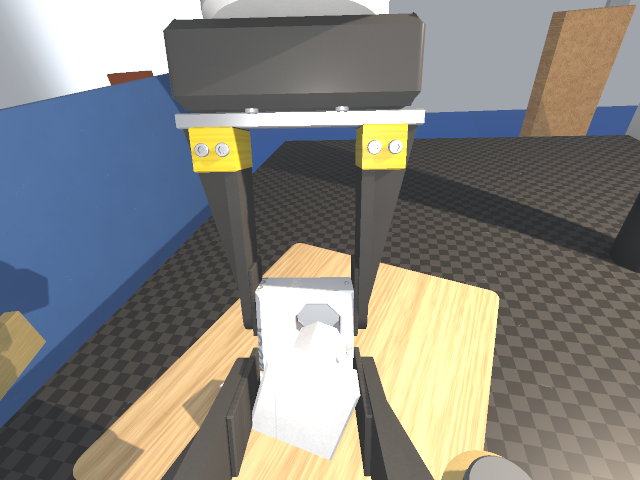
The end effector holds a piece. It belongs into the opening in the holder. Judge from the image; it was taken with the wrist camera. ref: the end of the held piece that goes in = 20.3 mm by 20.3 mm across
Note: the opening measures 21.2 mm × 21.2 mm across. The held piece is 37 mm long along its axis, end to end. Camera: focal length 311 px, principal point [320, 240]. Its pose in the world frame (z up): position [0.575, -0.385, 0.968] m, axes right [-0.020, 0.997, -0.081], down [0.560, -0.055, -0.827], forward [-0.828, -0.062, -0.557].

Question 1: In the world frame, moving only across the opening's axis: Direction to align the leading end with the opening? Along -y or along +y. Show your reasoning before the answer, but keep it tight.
Move right ≈ -1.8 mm, along [0.01, 0.99, -0.11]
Move farther from the camera ≈ -2.5 mm, along [0.38, -0.11, -0.92]
y: -1.8 × 0.99 + -2.5 × -0.11 = -1.5 mm
So: -y

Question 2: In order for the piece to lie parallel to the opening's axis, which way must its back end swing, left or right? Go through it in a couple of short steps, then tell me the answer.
Leading end at [320, 343]
30 mm back along its center line: [304, 397]
If it were straight, that would be at [319, 390]
The difference has a component of 13.9 px left
At about 2.92 px/mm, that's 13.9 / 2.92 = 4.8 mm
Its back end leans asin(4.8 / 30) = 9° that way, so its leading end points right
So: right

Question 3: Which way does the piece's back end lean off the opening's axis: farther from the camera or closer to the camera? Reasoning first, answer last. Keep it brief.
If it were straight, the piece would be seen about 30° from end-on
It's seen about 38° from end-on
Its back end leans 38 - 30 = 8° farther from the camera, so its leading end points closer to the camera
So: farther

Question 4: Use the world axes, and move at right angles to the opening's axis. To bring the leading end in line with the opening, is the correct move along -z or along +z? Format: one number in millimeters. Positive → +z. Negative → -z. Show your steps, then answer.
Move right ≈ -1.8 mm, along [0.01, 0.99, -0.11]
Move farther from the camera ≈ -2.5 mm, along [0.38, -0.11, -0.92]
z: -1.8 × -0.11 + -2.5 × -0.92 = 2.5 mm
So: 2.5

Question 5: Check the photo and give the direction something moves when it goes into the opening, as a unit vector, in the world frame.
[-0.93, -0.03, -0.38]

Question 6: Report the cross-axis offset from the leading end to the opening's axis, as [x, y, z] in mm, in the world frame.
[-1.0, -1.6, 2.5]

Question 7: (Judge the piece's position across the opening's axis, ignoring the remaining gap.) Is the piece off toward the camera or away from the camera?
away from the camera

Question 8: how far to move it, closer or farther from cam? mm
closer, 2.5 mm

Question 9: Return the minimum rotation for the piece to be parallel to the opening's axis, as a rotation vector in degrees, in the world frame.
[-4, -6, 9]
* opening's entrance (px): [317, 326]
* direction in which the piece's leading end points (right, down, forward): [0.18, -0.31, 0.93]
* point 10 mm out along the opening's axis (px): [316, 337]
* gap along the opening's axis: 10.8 mm
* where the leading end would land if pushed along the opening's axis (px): [321, 331]
